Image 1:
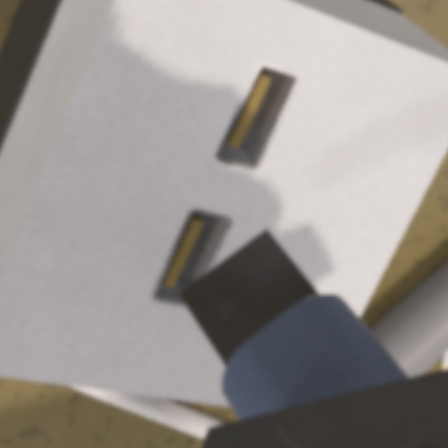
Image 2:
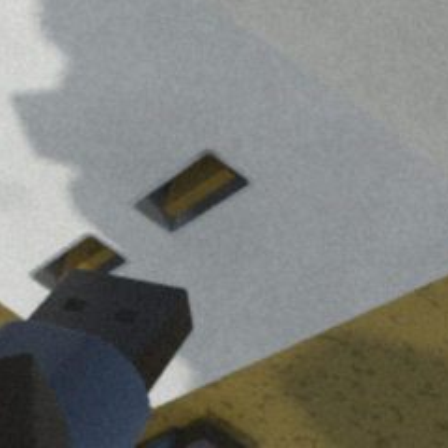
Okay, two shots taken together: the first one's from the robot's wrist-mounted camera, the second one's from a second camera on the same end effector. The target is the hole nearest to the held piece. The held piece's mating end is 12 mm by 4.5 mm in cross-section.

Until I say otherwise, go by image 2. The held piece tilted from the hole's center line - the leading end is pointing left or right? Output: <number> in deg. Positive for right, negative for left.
14.0

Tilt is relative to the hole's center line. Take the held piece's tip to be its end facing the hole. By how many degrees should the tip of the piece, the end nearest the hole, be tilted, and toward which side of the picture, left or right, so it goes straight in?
14.0° to the left

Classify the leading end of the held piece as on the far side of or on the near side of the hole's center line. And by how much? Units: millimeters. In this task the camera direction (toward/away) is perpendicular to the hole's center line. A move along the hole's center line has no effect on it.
far side, 4.7 mm

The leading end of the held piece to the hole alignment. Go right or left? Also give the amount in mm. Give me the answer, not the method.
right, 2.4 mm

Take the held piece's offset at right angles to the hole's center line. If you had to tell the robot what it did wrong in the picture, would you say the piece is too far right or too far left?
I'd say it's too far left.

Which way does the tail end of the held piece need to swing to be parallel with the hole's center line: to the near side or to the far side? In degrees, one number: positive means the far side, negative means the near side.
12.3

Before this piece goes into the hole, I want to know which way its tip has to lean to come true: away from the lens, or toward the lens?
Toward the lens

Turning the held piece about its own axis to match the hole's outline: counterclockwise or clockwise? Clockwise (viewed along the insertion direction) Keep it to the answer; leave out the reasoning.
counterclockwise
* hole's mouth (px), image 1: (191, 259)
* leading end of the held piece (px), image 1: (228, 269)
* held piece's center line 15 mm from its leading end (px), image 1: (299, 365)
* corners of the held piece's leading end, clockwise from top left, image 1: (176, 292), (266, 226), (278, 247), (191, 311)
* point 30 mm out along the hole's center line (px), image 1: (256, 431)
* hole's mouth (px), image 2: (189, 194)
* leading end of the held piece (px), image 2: (131, 296)
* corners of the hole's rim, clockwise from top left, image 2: (131, 205), (209, 151), (252, 182), (171, 233)
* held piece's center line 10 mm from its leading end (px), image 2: (81, 360)
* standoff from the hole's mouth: 10.1 mm
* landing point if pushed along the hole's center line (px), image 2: (157, 215)
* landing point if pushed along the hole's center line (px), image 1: (208, 223)

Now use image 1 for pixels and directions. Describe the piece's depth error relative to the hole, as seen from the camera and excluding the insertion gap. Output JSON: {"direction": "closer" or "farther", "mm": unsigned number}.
{"direction": "closer", "mm": 3.9}

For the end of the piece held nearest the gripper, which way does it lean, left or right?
right
